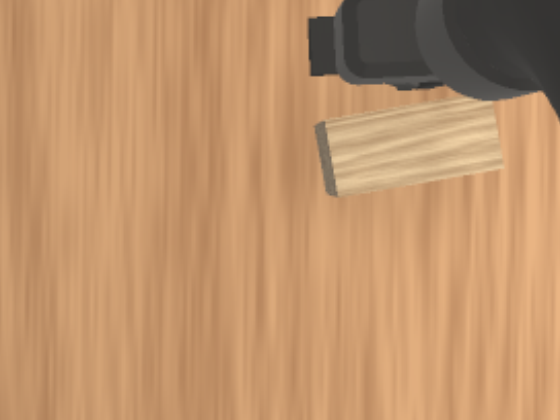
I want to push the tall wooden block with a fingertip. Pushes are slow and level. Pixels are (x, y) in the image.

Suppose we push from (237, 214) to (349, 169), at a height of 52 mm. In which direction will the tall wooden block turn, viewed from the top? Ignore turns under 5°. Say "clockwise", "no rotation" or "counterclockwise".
no rotation
